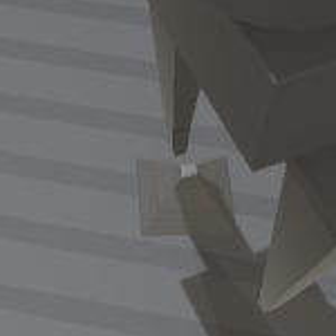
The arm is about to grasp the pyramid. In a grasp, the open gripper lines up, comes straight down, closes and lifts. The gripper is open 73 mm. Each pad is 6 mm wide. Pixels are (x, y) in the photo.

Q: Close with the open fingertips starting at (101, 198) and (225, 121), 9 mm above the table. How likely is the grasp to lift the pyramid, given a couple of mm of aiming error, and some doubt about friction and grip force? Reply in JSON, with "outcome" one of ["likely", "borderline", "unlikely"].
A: {"outcome": "unlikely"}
